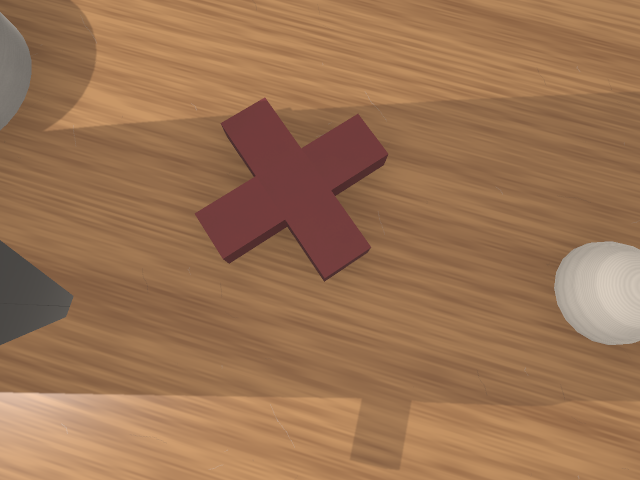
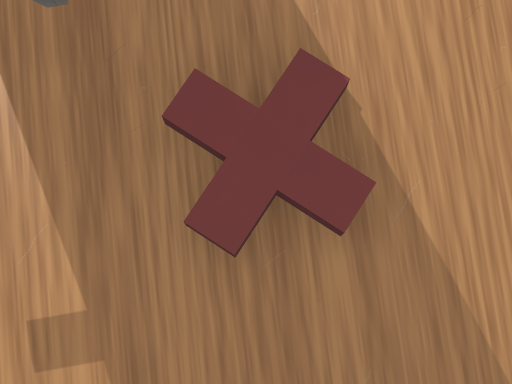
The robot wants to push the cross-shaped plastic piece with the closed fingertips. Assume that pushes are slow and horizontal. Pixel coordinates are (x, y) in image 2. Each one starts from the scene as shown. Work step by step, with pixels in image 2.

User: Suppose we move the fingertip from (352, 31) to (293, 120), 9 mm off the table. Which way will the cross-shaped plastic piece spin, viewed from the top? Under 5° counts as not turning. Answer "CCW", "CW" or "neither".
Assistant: Center of mass: (267, 152)
Looking along the push, its line passes 2 mm left of the center of mass.
That leaves almost no lever to turn it.
Answer: neither

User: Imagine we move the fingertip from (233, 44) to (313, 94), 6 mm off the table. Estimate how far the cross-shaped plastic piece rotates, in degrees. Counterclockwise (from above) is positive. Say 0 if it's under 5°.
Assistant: Center of mass: (267, 152)
Looking along the push, its line passes 33 mm left of the center of mass.
Pushing on the left turns it clockwise.
Answer: -22

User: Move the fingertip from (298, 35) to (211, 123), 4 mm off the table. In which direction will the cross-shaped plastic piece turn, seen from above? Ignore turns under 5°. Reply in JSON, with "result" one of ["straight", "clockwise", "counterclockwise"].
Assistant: Center of mass: (267, 152)
Looking along the push, its line passes 27 mm right of the center of mass.
Pushing on the right turns it counterclockwise.
Answer: {"result": "counterclockwise"}
